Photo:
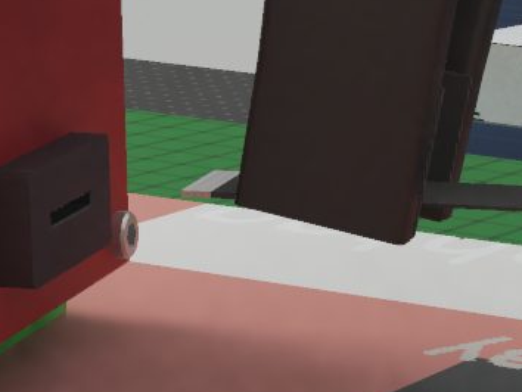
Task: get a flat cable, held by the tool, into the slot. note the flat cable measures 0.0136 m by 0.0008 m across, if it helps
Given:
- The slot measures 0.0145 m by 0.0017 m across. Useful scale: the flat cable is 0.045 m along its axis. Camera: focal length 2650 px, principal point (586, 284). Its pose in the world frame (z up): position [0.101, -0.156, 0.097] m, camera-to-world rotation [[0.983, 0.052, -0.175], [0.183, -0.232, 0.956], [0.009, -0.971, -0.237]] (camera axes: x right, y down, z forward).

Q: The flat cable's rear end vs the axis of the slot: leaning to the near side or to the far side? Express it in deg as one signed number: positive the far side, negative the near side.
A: 0

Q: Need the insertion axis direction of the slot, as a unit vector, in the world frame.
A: [-1.00, 0.00, 0.00]

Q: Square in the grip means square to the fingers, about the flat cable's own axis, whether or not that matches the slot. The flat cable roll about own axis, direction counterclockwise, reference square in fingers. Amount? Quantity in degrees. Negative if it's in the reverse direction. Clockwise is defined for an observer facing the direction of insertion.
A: +4

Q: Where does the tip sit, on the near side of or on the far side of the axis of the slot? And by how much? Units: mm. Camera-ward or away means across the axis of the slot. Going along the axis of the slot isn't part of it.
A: far side, 2.4 mm

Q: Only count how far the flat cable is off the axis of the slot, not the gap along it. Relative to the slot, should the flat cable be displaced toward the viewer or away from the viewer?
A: Toward the viewer

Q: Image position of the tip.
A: (198, 183)

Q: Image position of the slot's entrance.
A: (72, 209)

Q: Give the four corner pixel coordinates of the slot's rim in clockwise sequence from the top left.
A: (51, 214), (91, 191), (92, 204), (51, 226)

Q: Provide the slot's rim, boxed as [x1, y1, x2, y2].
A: [51, 191, 92, 226]

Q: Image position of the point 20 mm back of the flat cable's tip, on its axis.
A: (345, 190)

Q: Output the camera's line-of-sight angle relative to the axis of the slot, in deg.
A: 69 deg

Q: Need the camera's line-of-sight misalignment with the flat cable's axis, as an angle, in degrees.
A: 72 deg

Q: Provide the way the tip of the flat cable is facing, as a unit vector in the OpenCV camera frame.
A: [-0.98, -0.05, 0.17]

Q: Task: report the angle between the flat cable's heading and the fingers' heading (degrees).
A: 79 deg

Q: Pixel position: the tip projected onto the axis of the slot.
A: (190, 214)

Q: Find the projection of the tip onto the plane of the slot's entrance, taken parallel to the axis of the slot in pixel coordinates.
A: (80, 177)
